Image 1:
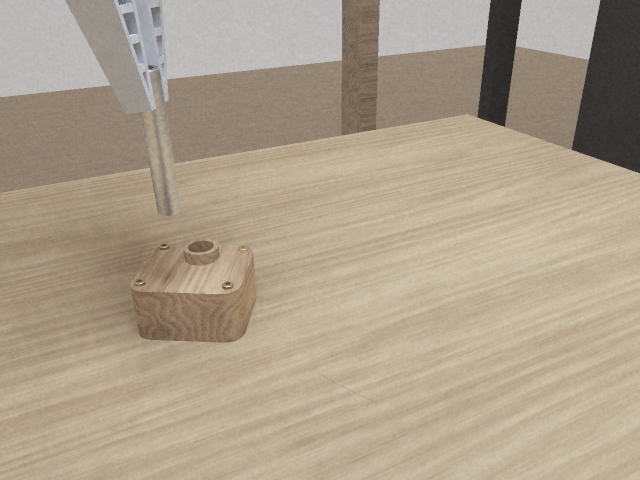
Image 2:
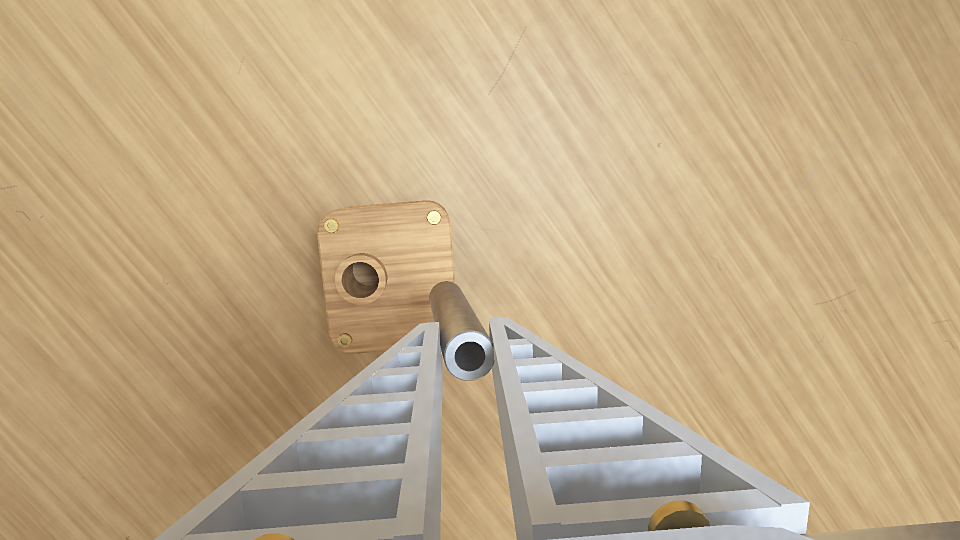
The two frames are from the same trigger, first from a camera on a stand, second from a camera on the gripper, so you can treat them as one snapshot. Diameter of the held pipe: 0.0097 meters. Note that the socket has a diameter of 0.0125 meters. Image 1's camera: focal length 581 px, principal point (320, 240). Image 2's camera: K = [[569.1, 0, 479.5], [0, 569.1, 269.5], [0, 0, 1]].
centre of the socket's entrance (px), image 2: (360, 280)
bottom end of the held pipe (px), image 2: (446, 297)
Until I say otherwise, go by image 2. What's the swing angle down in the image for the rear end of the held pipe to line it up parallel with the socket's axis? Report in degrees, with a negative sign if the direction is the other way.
0
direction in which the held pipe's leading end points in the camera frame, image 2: [-0.13, -0.14, 0.98]
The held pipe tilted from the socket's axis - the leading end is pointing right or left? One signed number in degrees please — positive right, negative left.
-4
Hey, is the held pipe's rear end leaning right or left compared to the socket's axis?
right
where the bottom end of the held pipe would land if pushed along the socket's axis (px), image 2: (445, 279)
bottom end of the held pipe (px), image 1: (169, 210)
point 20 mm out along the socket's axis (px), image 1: (196, 209)
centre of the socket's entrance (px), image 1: (200, 246)
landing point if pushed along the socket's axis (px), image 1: (178, 276)
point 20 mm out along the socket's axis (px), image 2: (351, 290)
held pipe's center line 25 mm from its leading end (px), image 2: (453, 316)
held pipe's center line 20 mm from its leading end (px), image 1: (162, 166)
